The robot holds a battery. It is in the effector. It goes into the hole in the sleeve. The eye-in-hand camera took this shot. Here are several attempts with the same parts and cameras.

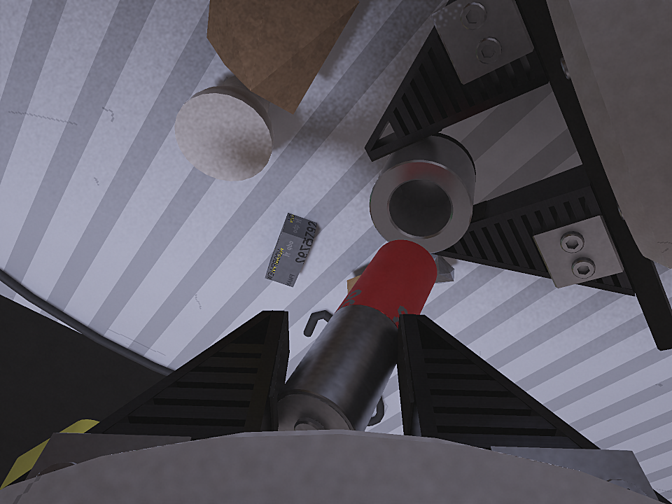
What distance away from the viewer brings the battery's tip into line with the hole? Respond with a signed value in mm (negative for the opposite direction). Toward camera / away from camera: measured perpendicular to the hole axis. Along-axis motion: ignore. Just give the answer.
-5
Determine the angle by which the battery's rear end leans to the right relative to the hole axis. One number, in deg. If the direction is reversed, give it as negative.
-7.9
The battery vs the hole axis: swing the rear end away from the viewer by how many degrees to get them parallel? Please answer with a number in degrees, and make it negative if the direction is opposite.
-1.5

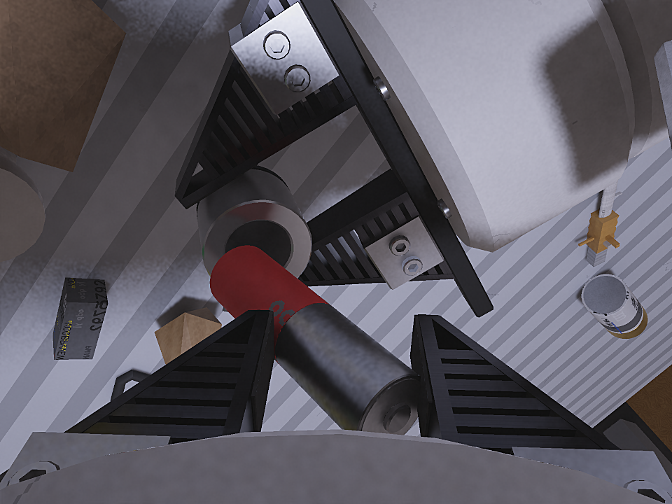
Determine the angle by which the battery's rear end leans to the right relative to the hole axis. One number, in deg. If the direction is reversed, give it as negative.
20.7
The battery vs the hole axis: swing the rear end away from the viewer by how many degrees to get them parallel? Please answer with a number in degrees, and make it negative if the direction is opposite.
-3.4

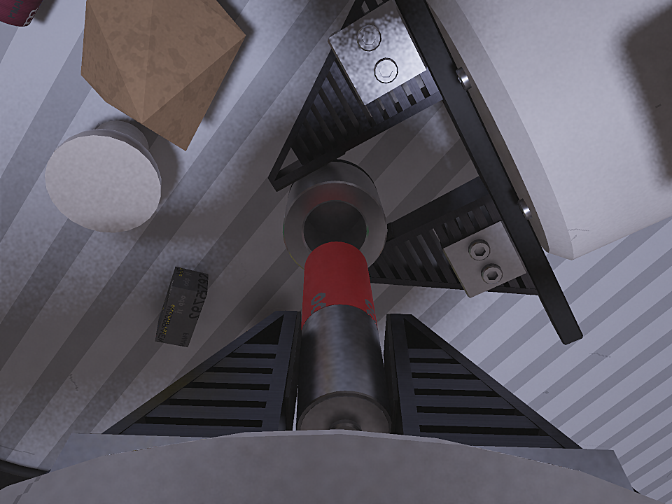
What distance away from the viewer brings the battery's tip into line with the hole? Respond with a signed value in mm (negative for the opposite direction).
-5
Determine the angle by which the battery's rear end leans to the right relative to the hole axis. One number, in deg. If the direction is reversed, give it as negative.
-0.2
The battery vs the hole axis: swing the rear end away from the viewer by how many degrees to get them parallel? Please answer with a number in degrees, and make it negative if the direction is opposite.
-3.6

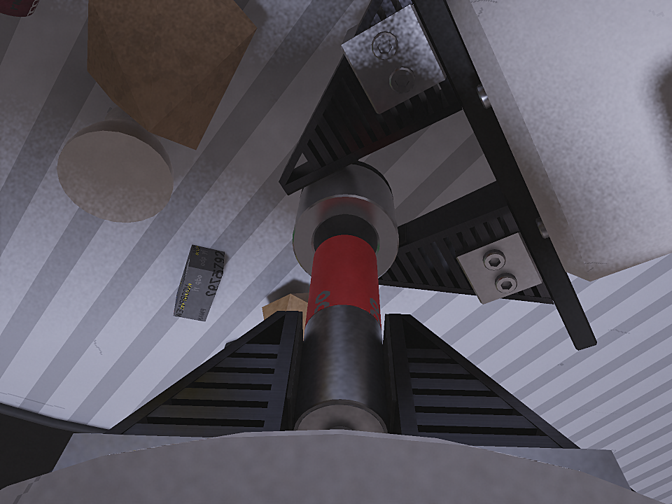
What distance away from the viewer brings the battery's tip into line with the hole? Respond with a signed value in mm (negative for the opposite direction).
0
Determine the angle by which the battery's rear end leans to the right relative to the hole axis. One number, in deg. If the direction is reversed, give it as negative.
0.0
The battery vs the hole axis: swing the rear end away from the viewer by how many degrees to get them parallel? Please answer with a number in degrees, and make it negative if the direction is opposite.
0.0

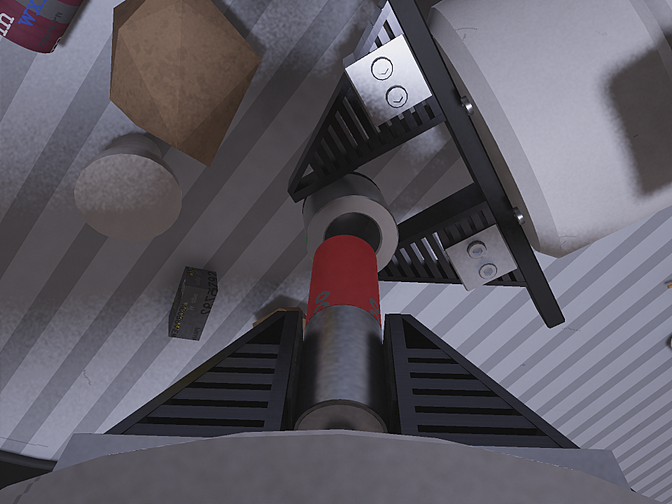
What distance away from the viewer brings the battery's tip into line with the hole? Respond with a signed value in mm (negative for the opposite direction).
7
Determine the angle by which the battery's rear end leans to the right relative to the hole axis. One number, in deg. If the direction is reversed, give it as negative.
-8.0
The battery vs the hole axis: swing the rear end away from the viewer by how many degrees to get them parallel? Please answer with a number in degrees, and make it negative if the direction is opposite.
-2.8

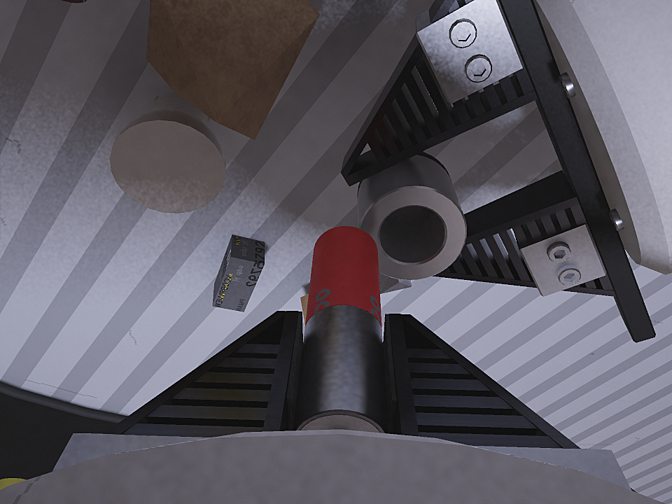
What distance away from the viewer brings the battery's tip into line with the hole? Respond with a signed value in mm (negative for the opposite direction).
2
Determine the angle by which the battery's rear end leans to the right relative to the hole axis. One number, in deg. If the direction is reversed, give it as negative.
-0.5
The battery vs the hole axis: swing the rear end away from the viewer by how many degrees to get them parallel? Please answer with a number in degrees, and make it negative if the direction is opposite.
-3.3

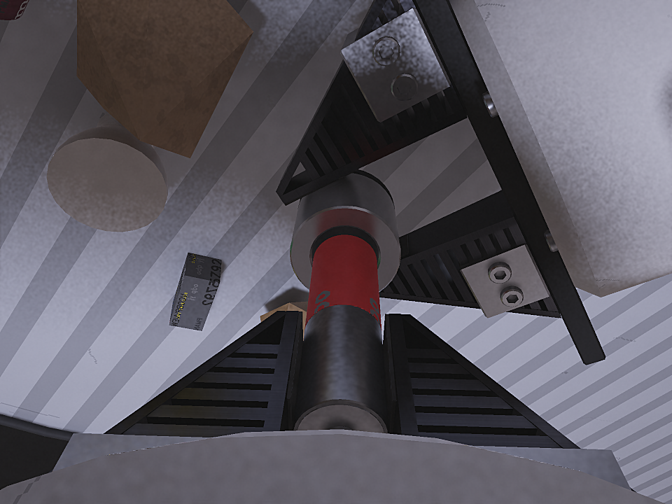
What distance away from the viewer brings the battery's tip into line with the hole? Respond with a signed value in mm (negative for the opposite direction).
0
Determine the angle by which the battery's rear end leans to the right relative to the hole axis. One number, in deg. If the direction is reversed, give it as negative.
0.1
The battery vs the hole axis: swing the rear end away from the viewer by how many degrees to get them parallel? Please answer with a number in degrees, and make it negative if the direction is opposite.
0.0
